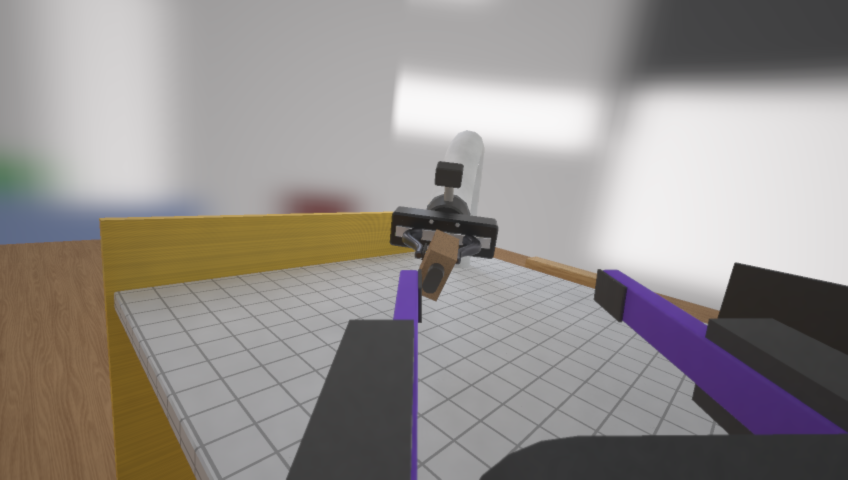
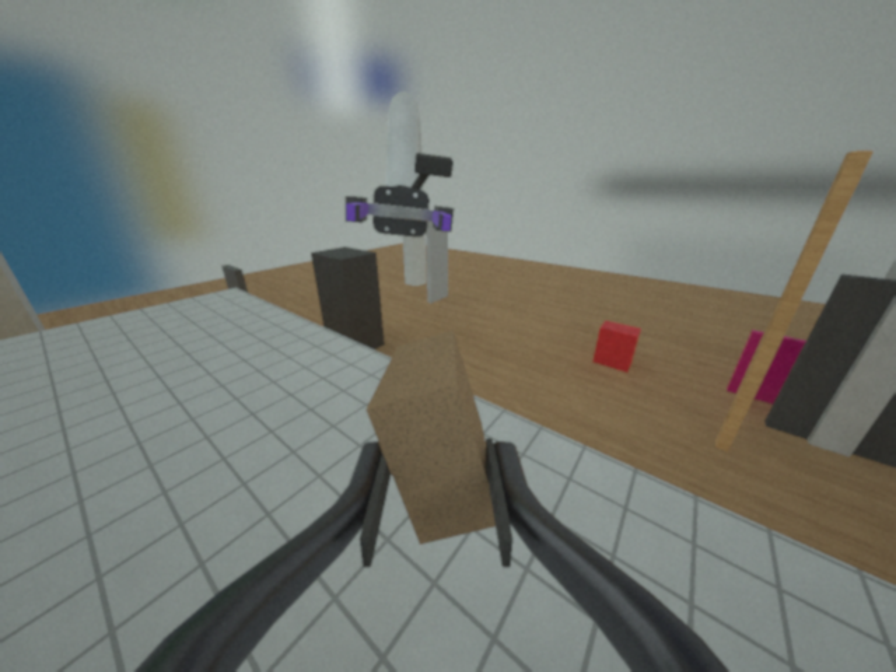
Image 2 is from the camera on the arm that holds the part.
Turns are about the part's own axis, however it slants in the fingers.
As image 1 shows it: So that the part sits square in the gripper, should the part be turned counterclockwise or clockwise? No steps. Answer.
Counterclockwise
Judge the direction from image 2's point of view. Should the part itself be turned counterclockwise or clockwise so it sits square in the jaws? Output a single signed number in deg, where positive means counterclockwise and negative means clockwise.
-17
